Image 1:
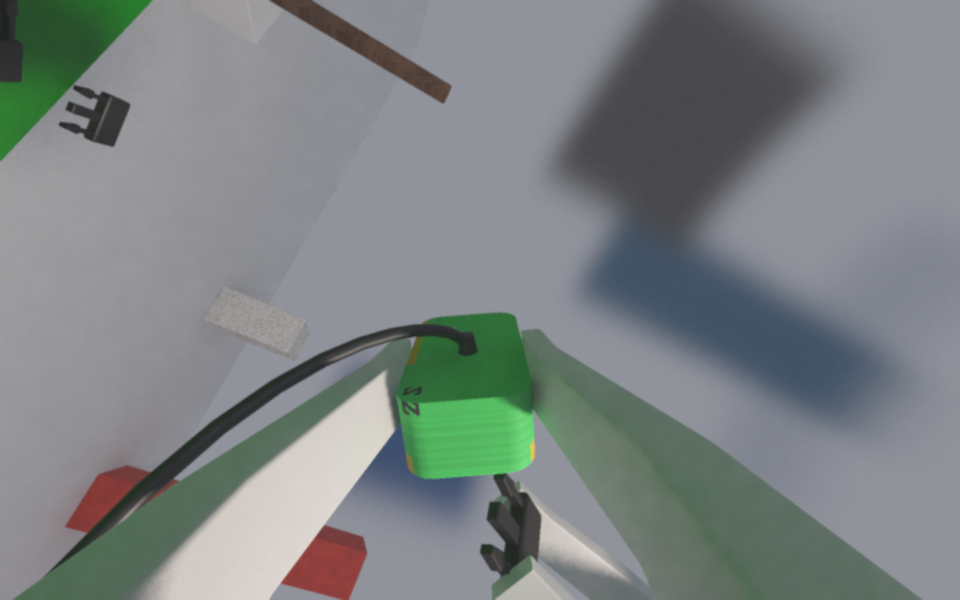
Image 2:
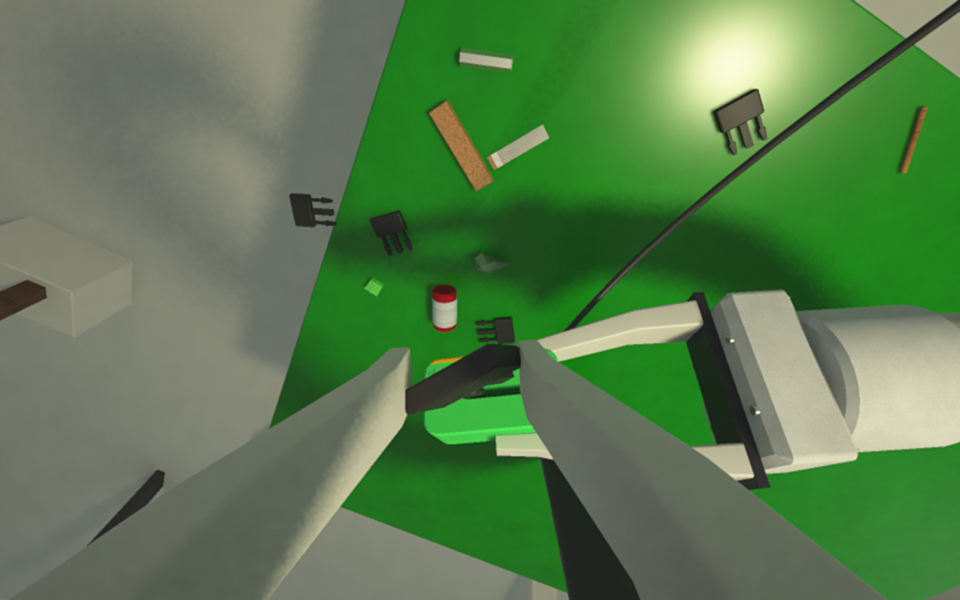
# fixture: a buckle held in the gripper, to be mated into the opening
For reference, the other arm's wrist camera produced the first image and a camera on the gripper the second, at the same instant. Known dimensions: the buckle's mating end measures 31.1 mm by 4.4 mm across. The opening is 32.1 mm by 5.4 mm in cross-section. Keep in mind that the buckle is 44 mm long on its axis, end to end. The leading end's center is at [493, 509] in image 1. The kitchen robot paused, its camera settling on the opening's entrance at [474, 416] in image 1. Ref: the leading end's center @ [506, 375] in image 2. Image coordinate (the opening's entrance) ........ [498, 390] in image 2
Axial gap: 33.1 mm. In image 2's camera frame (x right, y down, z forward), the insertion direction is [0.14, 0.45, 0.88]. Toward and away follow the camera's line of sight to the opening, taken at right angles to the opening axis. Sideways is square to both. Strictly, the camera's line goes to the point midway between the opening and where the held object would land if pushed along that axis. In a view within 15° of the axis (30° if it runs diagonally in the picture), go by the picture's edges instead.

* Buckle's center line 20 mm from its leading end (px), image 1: [511, 533]
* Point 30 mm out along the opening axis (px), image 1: [481, 488]
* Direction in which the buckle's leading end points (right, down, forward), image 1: [-0.34, -0.73, -0.59]
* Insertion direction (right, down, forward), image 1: [-0.07, -0.95, -0.31]
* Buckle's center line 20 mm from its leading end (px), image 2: [483, 377]
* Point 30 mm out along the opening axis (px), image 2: [489, 369]
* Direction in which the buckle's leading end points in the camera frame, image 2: [0.43, 0.12, 0.90]
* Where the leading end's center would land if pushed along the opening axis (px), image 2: [514, 397]
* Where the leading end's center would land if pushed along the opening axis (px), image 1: [486, 428]
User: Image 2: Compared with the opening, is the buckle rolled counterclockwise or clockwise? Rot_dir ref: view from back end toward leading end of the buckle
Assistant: Counterclockwise
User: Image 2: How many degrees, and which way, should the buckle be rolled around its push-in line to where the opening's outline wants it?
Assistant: 17° clockwise.
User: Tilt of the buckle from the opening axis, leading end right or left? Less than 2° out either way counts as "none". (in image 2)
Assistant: Right
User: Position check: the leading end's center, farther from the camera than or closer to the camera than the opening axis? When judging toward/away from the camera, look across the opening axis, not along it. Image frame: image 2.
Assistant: Closer
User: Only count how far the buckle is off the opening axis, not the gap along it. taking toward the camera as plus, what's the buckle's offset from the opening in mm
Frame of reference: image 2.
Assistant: +6 mm
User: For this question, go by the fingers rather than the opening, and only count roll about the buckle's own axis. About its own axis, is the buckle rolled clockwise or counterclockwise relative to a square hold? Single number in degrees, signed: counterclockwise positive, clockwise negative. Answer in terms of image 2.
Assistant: 22
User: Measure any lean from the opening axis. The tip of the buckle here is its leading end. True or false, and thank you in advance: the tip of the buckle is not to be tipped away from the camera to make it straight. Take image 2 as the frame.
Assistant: True
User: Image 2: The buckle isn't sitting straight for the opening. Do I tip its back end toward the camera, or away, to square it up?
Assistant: Away
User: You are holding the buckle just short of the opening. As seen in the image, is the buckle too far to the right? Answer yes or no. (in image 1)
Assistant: Yes
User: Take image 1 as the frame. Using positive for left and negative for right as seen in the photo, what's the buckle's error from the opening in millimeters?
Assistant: -3 mm
